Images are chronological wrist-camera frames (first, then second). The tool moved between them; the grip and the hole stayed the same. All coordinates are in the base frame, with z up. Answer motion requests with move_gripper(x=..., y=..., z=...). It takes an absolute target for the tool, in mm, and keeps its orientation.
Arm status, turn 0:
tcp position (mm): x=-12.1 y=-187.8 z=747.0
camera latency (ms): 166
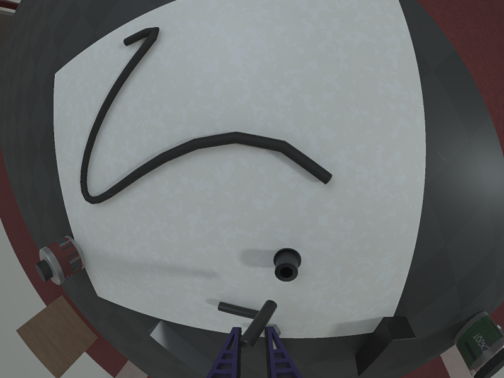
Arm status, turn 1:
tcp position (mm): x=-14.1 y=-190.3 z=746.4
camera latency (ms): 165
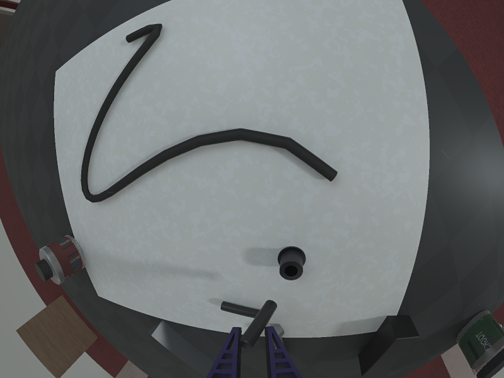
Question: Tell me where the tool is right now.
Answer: x=-14.1 y=-190.3 z=746.4
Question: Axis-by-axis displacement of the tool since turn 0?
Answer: x=-2.0 y=-2.5 z=-0.6
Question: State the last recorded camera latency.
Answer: 165 ms
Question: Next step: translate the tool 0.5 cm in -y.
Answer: move_gripper(x=-14.1, y=-195.3, z=746.4)
